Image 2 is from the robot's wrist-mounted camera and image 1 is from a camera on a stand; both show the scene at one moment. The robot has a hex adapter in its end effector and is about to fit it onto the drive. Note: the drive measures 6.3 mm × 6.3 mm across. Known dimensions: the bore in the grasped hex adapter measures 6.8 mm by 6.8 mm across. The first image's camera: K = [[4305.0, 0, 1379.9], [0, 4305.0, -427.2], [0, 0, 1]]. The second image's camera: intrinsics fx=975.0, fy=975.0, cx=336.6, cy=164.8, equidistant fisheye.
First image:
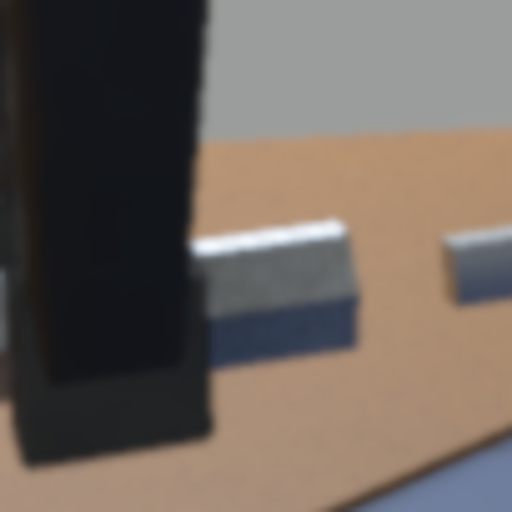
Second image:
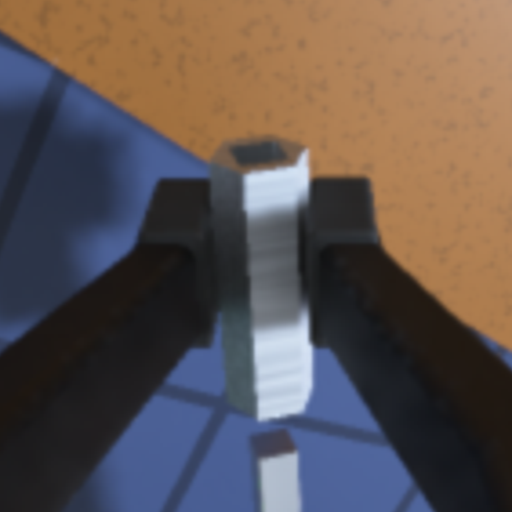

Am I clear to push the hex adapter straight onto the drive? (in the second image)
Yes. It's lined up and straight, so push it straight on.
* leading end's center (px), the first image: (348, 285)
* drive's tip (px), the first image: (448, 272)
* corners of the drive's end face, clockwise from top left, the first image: (439, 237), (452, 244), (458, 308), (445, 300)
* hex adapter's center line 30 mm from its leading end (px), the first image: (29, 333)
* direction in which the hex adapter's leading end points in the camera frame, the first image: [0.91, -0.08, 0.40]
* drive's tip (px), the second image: (272, 443)
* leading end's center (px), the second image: (270, 394)
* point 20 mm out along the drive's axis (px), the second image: (267, 337)
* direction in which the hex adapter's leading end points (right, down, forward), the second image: [0.01, 0.91, 0.41]
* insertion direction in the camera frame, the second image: [0.00, 0.91, 0.41]
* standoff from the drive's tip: 9.8 mm
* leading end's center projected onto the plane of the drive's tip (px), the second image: (272, 444)
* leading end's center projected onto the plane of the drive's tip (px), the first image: (448, 271)
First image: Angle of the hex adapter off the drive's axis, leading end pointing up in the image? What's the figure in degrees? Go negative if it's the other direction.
0
